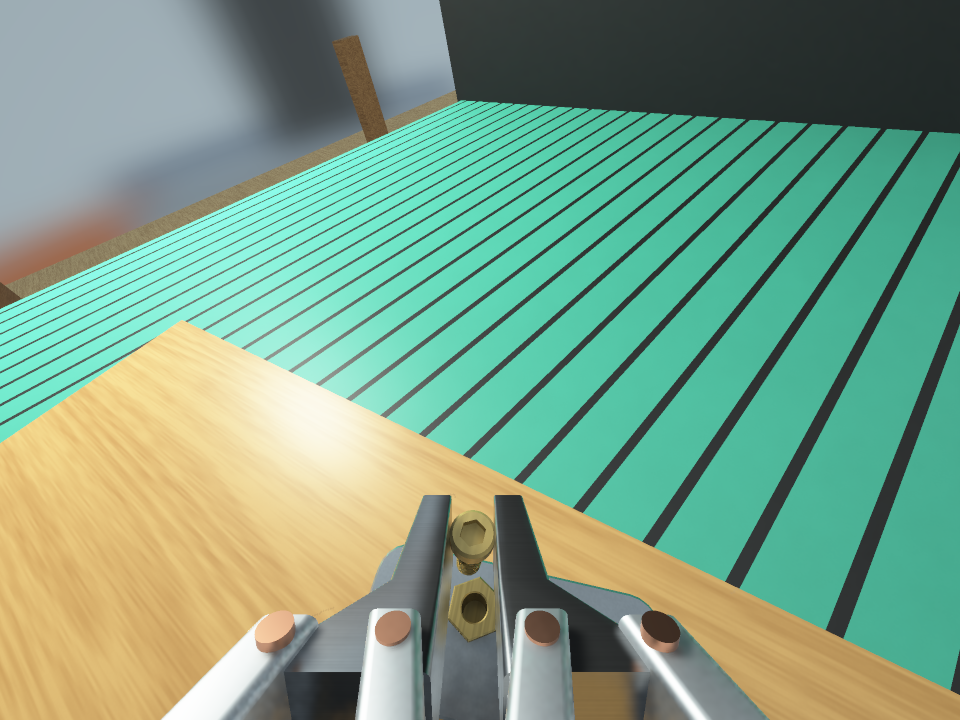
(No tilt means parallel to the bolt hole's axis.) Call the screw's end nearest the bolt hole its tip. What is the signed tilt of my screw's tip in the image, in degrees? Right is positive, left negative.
-4°
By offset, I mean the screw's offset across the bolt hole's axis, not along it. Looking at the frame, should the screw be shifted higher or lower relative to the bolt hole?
Lower
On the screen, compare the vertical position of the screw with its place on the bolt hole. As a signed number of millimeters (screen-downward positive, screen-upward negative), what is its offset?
-5.1 mm
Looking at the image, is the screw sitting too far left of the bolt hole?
Yes
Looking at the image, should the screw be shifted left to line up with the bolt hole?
No
